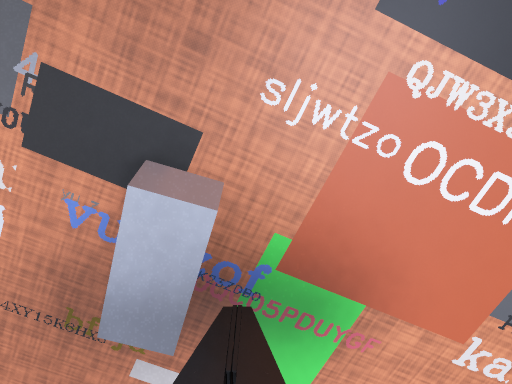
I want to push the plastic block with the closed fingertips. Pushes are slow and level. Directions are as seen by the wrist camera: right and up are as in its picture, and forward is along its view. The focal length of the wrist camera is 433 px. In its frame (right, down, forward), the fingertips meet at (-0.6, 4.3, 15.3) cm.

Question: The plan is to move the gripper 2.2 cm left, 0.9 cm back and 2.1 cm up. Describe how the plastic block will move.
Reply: It slides along with almost no turn.
